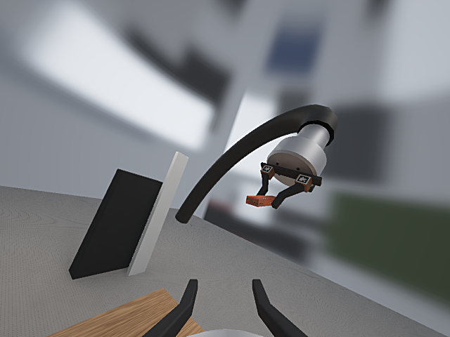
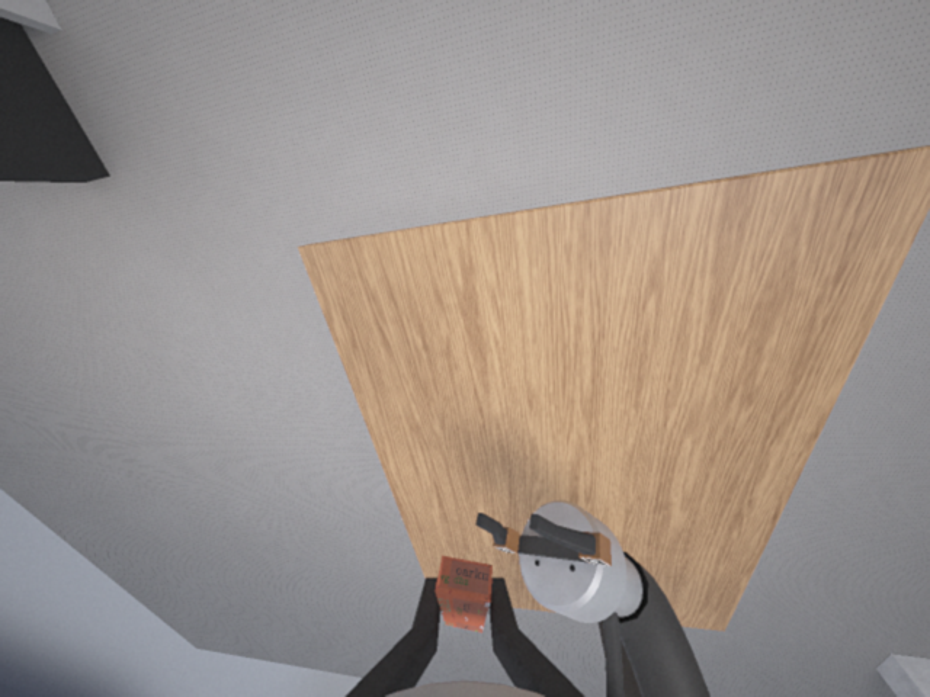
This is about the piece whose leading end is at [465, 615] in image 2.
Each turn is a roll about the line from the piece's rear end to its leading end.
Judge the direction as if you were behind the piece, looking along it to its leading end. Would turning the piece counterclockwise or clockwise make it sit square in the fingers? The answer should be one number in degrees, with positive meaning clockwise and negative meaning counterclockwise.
-9

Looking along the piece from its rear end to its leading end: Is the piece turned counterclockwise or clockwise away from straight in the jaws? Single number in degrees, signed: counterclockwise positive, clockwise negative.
-9

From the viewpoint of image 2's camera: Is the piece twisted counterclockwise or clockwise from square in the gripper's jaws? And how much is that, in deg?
Clockwise, 9°
